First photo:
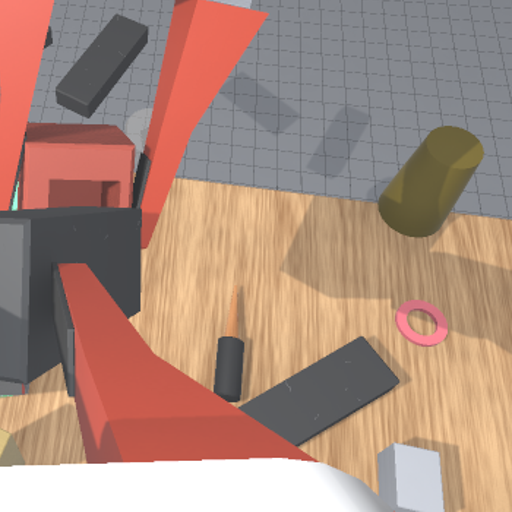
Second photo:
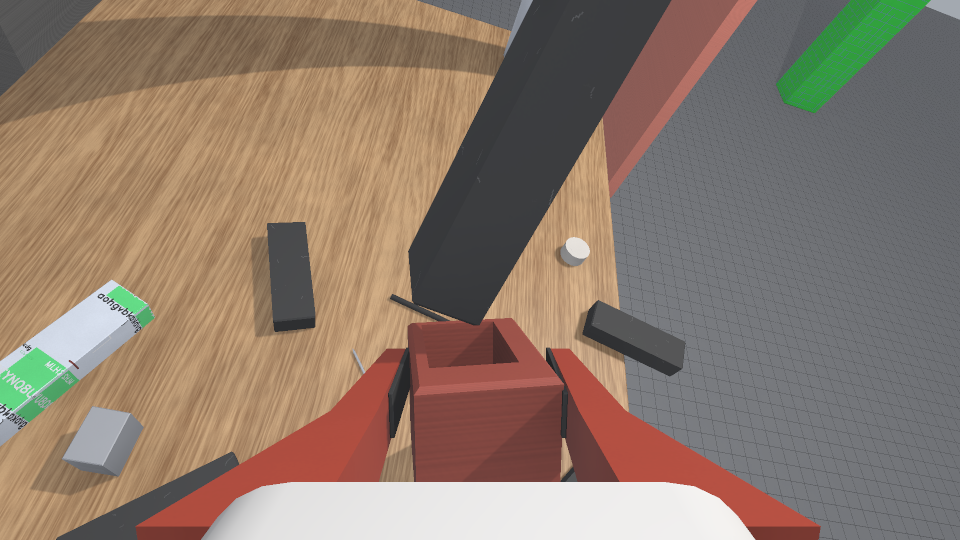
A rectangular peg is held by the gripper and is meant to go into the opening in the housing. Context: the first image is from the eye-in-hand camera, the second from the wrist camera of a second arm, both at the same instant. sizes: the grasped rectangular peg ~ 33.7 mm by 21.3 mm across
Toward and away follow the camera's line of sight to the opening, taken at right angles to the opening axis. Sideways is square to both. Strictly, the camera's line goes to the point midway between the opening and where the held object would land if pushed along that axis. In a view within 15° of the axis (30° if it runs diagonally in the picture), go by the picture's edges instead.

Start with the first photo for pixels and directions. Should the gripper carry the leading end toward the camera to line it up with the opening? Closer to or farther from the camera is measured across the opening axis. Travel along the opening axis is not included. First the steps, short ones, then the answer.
The first photo: leading end at (110, 256), opening at (82, 231)
The second photo: leading end at (439, 288), opening at (465, 341)
Let g be the gap along the axis, d the offset away from the first photo's camera, and s the offset to the right in the first photo
s ≈ 5.6 mm
In the first photo it looks 11.5 mm out along the axis: 0.34 g + 0.94 d - 0.03 s = 11.5
In the second photo it looks 16.6 mm out along the axis: 0.94 g + 0.29 d - 0.19 s = 16.6
Solving: g = 16.8 mm, d = 6.3 mm
=> yes
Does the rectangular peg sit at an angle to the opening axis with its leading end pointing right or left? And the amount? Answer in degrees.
17 degrees right
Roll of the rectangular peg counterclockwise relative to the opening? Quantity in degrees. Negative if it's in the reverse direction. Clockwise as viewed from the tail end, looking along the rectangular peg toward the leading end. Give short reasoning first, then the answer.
Across its leading end, its midline runs from (110, 303) to (111, 210)
Matched to the opening, that would run from (107, 303) to (114, 210)
So it's rolled about 3° counterclockwise
=> 3
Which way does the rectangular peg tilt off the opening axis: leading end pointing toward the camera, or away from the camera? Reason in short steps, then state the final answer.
Leading end at (110, 256)
50 mm back along its center line: (62, 271)
If it were straight, that would be at (141, 322)
The difference has a component of 66.9 px toward the camera
At about 3.42 px/mm, that's 66.9 / 3.42 = 19.6 mm
Its tail end leans asin(19.6 / 50) = 23° that way, so its leading end points away from the camera
=> away
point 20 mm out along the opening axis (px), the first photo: (90, 250)
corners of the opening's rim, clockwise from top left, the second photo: (421, 325), (493, 321), (519, 362), (429, 368)
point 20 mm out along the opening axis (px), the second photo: (464, 280)
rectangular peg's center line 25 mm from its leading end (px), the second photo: (475, 221)
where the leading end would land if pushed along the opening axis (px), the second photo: (440, 339)
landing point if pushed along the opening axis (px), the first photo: (103, 240)
